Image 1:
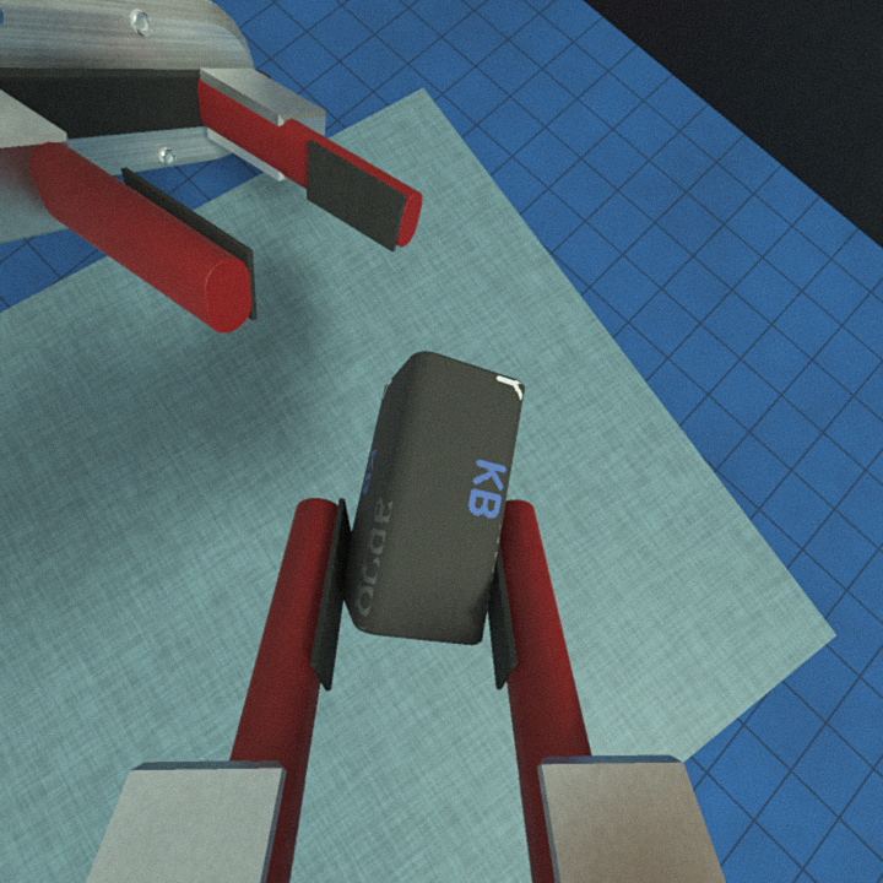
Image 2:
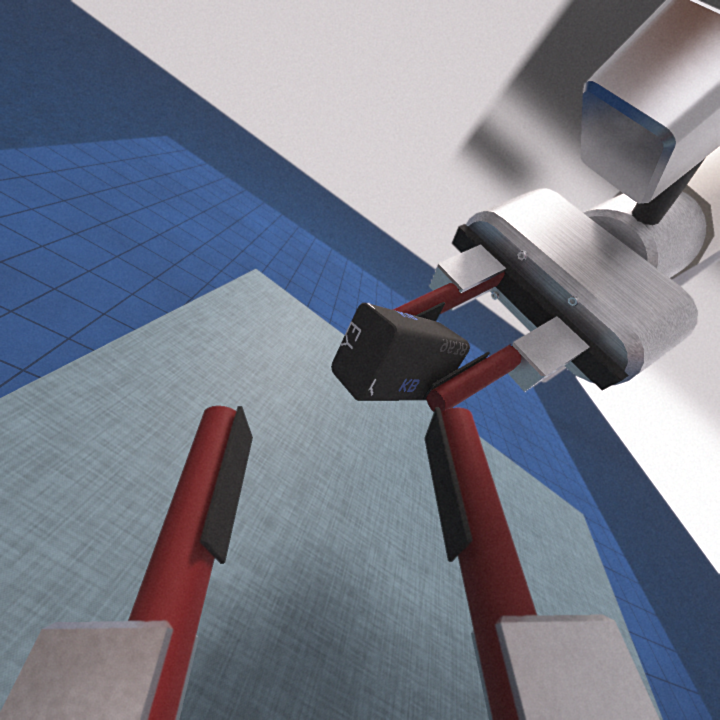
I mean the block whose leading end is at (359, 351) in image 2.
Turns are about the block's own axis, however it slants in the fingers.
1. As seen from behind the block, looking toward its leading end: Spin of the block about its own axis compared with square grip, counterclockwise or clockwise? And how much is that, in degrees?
17° clockwise

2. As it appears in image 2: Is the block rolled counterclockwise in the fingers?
yes

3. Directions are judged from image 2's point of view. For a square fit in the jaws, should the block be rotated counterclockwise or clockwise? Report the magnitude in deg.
17° clockwise

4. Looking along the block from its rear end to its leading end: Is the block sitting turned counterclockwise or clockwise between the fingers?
clockwise
